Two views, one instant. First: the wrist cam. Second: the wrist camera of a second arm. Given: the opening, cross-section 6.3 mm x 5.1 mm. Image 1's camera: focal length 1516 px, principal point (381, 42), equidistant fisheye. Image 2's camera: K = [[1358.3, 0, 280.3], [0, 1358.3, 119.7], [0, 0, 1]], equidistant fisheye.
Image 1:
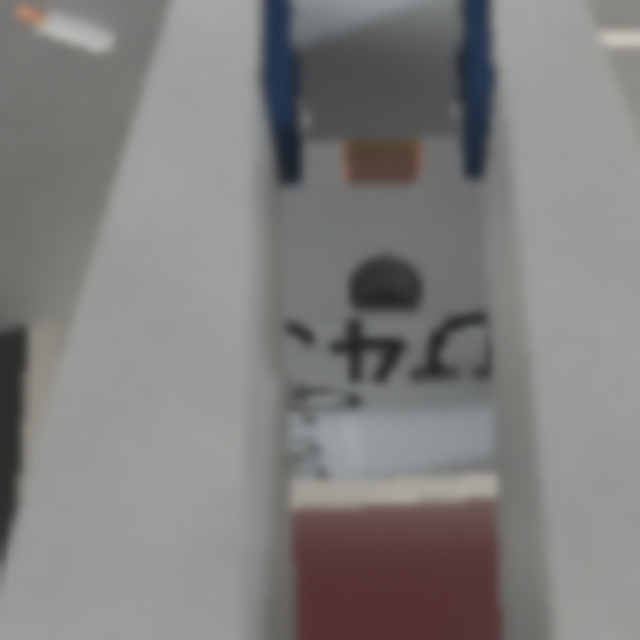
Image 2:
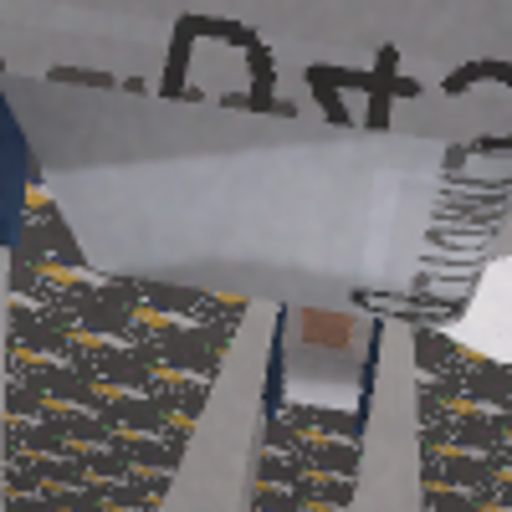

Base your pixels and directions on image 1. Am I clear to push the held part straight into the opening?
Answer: Yes. It's lined up and straight, so guide it straight in.
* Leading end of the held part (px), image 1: (381, 165)
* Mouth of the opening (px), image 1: (385, 289)
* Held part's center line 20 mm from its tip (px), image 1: (376, 19)
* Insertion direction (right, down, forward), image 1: [0.01, 0.48, 0.88]
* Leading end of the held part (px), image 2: (328, 309)
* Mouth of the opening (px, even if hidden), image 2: (334, 227)
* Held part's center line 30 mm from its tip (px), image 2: (324, 374)
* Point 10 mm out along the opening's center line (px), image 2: (332, 262)
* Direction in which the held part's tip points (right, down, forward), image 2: [-0.02, -0.39, -0.92]
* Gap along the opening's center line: 25.7 mm
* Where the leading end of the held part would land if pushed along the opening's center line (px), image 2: (333, 227)
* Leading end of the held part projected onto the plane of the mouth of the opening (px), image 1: (386, 290)
